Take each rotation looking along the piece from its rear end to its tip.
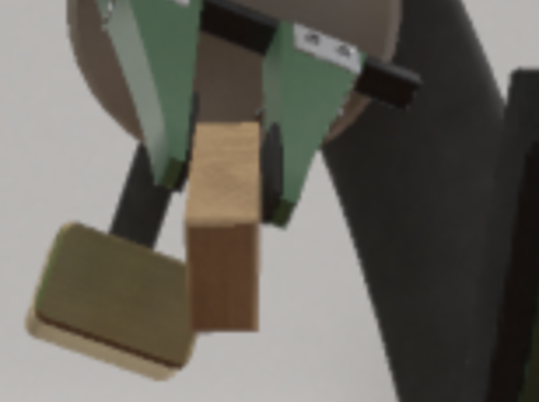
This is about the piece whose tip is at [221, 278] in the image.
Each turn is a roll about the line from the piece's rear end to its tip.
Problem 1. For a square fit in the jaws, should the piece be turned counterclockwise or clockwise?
counterclockwise
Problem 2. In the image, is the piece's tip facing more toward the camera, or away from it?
toward
